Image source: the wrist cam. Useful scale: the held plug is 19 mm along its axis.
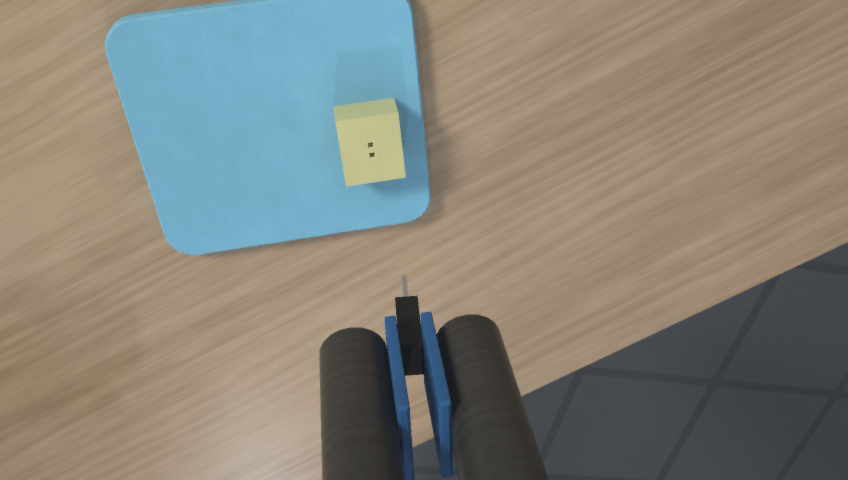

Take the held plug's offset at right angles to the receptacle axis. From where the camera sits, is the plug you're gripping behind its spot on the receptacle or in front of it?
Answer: In front
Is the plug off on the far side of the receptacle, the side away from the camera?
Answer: No
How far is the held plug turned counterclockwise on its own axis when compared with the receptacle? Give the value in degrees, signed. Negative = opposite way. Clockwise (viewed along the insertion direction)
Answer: -3
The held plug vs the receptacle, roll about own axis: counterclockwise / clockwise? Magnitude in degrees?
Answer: Clockwise, 3 degrees
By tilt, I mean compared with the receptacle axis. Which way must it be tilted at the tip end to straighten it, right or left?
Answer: left
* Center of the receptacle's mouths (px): (371, 150)
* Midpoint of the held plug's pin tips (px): (404, 283)
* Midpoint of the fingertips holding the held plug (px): (410, 349)
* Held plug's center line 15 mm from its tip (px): (410, 341)
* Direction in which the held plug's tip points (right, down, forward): [-0.08, -0.54, 0.84]
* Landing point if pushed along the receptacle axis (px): (372, 138)
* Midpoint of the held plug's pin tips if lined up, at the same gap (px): (403, 298)
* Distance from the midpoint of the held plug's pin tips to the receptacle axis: 3 mm
